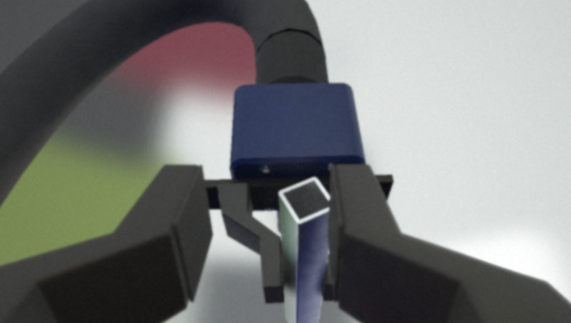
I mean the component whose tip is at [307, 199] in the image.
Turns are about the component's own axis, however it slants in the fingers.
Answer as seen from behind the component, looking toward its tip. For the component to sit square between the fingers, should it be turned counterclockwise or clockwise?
counterclockwise
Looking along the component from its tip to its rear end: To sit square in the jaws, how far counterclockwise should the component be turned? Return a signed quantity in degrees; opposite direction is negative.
-25
